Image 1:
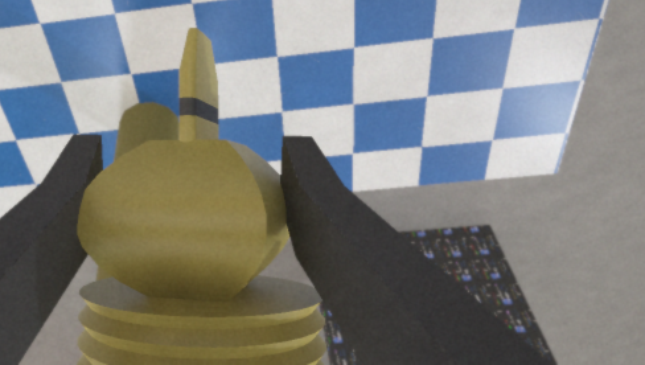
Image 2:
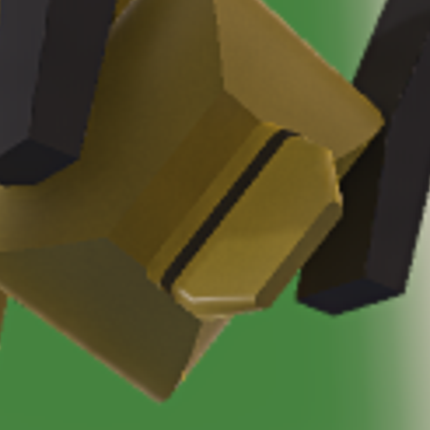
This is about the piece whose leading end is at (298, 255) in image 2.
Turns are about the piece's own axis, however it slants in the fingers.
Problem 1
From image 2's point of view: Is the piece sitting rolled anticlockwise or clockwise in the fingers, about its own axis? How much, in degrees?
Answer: clockwise, 15.4°
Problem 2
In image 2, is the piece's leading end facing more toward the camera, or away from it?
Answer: toward
